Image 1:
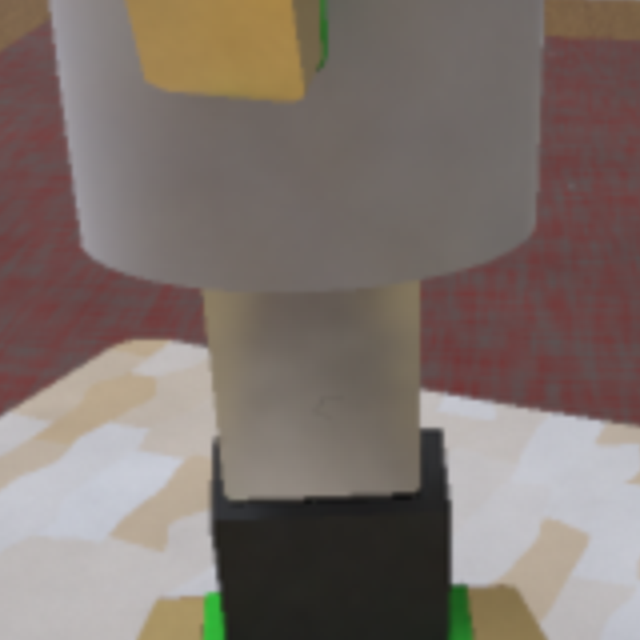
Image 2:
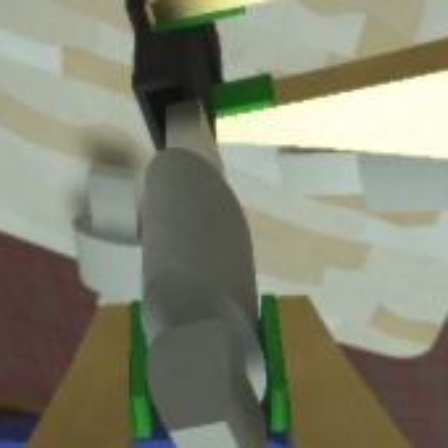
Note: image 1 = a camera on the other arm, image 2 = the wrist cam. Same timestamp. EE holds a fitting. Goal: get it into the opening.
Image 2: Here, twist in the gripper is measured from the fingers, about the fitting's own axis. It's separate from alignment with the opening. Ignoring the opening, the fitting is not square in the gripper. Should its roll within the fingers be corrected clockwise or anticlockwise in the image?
Clockwise
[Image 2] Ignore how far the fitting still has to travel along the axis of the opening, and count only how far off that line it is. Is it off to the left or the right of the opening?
right
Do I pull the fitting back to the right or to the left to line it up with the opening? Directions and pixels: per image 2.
left
